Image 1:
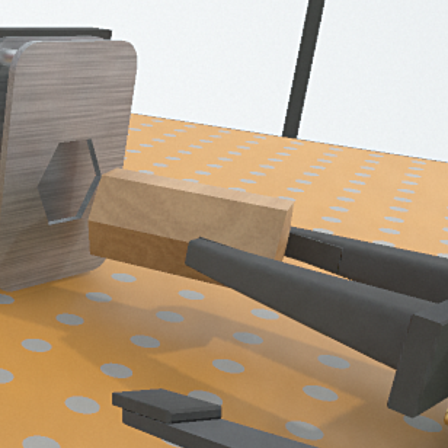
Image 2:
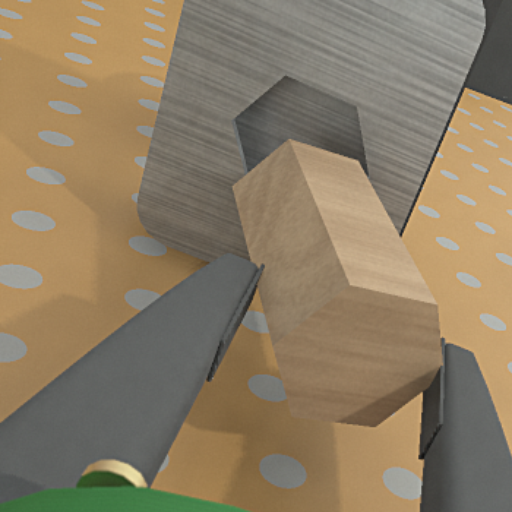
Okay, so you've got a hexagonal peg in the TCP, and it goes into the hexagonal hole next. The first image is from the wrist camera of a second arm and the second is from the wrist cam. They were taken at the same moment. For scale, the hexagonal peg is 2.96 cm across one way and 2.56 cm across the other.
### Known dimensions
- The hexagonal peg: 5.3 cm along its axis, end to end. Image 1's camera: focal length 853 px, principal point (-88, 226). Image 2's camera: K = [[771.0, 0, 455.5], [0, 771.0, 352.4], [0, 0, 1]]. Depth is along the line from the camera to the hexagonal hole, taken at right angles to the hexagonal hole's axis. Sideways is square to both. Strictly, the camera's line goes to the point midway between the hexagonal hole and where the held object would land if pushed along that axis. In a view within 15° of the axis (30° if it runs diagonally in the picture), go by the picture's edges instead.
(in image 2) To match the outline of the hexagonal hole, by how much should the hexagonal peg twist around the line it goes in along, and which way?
Anticlockwise, 1.6°.
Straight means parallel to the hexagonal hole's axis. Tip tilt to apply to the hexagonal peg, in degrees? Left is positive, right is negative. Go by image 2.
-20.7°
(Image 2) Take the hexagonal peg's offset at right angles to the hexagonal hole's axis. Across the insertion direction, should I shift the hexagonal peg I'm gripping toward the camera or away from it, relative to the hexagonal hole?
I should shift it toward the camera.
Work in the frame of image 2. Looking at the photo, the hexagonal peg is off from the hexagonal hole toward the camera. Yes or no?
No
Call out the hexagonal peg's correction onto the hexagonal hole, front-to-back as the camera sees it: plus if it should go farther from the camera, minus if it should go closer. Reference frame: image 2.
-6.5 mm
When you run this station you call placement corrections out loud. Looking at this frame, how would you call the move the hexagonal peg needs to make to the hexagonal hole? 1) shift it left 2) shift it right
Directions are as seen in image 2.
1
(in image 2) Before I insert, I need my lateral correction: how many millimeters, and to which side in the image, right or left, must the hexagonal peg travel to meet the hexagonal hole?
5.7 mm, left
